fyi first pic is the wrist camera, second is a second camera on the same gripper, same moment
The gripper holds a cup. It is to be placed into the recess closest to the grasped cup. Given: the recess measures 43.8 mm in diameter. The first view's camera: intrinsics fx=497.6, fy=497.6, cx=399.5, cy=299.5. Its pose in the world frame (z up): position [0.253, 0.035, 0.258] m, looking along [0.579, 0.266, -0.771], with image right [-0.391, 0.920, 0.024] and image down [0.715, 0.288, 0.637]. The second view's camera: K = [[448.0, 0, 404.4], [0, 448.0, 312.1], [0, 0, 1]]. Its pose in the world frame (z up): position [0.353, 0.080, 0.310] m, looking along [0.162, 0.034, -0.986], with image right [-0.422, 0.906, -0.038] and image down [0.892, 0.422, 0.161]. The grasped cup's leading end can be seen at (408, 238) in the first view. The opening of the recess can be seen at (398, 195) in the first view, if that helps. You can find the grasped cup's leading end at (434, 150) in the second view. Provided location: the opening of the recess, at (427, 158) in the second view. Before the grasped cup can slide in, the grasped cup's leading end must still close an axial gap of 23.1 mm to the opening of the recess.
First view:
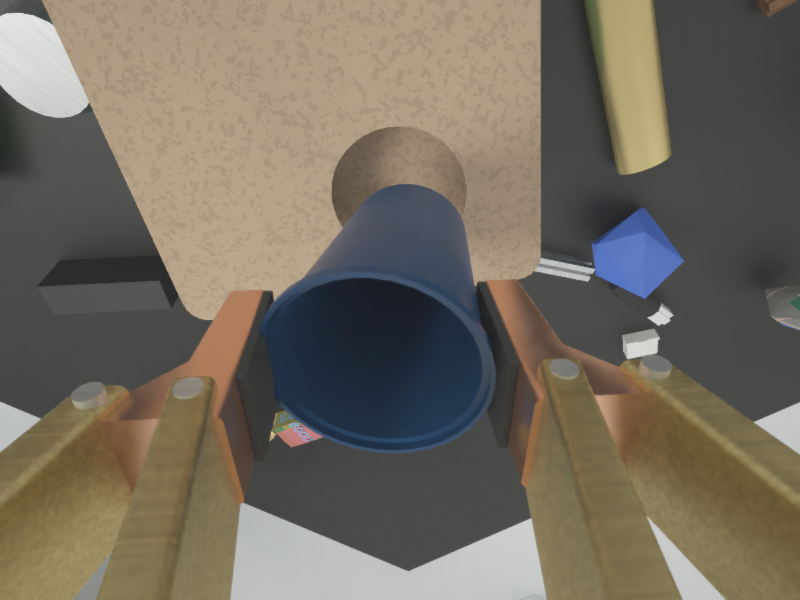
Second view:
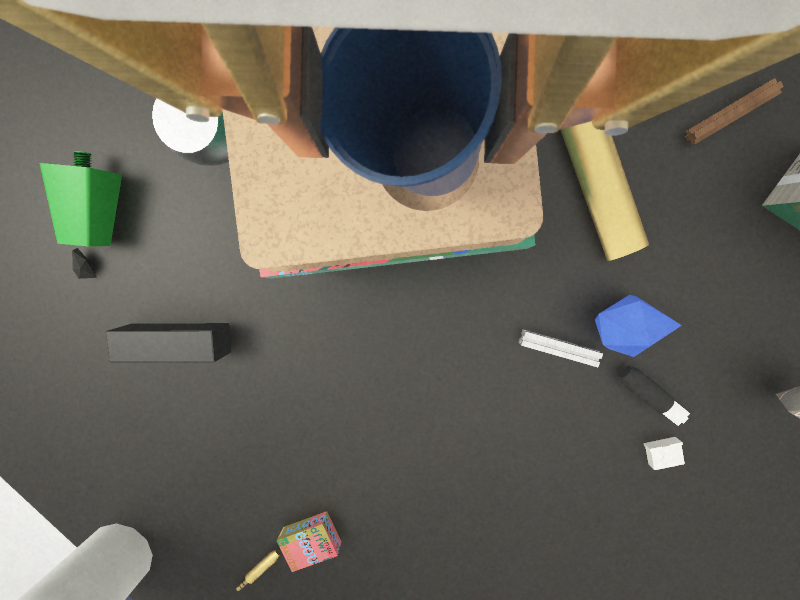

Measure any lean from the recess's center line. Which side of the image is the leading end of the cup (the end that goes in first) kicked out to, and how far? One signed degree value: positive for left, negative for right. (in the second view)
-8°
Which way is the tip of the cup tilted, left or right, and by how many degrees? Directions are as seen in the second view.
Right, 8 degrees
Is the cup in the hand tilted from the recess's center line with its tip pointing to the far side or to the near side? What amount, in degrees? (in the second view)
2° to the far side
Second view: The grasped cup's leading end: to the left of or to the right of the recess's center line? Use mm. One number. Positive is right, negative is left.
3
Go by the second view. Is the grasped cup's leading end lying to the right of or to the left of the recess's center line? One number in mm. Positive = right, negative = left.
3
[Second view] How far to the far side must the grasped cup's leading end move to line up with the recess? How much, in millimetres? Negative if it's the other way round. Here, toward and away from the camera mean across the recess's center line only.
4
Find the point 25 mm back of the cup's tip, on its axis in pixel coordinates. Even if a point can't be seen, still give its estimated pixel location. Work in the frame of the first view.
(396, 285)
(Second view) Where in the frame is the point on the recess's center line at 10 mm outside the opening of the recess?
(427, 151)
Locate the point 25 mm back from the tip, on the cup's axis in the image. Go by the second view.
(423, 129)
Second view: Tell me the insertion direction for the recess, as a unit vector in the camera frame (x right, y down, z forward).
[0.05, -0.04, 1.00]
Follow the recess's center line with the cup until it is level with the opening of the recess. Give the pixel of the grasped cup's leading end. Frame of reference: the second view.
(433, 168)
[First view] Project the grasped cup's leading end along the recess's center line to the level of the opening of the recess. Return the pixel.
(407, 207)
